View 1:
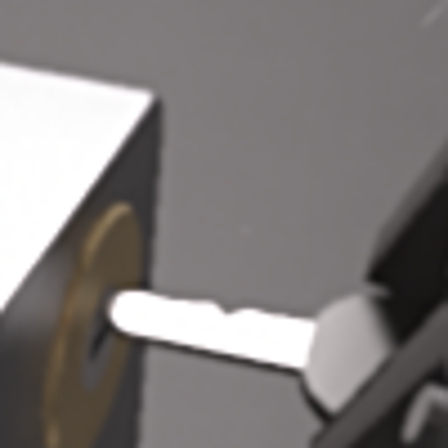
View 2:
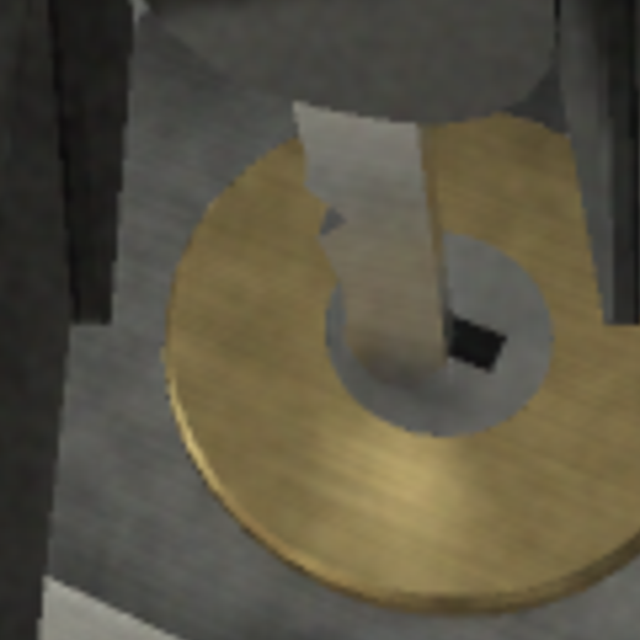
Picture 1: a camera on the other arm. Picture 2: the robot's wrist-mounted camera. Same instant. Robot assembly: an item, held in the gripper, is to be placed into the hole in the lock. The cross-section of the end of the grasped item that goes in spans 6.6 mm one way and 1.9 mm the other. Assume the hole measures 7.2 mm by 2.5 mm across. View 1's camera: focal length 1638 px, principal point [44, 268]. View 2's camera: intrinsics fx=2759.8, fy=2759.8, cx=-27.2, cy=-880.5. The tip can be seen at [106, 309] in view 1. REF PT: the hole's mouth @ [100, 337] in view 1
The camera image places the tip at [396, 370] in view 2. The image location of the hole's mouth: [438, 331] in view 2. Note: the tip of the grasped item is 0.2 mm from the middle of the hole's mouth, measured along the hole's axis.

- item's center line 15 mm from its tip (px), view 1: [235, 336]
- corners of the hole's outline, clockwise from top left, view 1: [111, 312], [110, 330], [89, 363], [90, 345]
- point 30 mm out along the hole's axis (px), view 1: [359, 398]
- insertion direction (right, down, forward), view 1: [-0.94, -0.21, 0.28]
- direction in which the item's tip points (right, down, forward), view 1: [-0.95, -0.19, 0.25]
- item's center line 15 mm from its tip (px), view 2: [371, 192]
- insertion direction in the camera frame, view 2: [0.13, 0.84, 0.53]
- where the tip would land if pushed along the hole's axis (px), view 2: [396, 372]
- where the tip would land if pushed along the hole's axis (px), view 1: [105, 308]
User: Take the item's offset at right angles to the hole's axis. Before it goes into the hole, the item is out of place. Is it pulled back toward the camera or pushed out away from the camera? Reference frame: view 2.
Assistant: Pulled back
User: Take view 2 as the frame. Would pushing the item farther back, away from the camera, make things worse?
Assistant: No
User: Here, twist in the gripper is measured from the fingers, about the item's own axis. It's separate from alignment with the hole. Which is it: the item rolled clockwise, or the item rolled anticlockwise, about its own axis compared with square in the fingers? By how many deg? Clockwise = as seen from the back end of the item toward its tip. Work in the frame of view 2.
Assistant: 17° clockwise
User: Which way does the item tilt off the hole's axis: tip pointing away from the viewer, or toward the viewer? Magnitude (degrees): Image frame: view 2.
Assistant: 1° toward
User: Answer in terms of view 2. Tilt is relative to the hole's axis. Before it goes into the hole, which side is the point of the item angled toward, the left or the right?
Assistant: It's angled toward the right.
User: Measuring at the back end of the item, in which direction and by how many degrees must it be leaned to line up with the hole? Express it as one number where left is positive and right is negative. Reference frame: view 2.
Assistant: -2°
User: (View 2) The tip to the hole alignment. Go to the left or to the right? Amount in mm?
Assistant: 2.5 mm right
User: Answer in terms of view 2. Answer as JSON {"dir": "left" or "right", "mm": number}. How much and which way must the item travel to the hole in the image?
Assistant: {"dir": "right", "mm": 2.5}
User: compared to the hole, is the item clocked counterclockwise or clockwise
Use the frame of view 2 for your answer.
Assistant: counterclockwise
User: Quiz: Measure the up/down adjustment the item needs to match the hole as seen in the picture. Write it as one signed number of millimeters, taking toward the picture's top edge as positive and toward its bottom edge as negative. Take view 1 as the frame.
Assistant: -3.3 mm
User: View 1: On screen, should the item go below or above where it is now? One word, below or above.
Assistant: below
